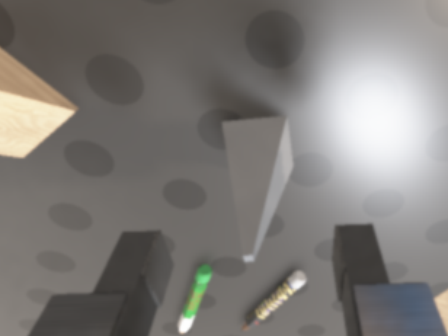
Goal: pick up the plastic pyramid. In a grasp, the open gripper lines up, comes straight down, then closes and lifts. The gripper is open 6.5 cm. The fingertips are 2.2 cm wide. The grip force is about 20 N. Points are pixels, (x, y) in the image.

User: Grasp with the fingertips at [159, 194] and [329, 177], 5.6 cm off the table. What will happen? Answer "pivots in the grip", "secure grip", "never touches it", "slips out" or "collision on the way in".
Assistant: never touches it
